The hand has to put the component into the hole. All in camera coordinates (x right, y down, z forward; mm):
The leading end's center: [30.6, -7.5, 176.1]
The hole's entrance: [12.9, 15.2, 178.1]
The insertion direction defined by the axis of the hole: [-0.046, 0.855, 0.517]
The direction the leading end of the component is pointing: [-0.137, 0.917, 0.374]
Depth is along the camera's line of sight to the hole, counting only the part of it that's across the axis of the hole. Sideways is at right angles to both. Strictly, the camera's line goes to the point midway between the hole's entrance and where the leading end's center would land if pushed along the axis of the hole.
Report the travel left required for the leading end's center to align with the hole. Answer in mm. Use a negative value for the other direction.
15
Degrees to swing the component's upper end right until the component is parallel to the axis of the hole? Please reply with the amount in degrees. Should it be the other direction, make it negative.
-4
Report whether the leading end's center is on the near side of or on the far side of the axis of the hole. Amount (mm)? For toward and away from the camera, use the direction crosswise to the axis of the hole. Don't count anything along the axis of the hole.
13 mm to the far side
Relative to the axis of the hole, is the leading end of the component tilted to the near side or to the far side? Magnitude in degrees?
10 degrees to the near side
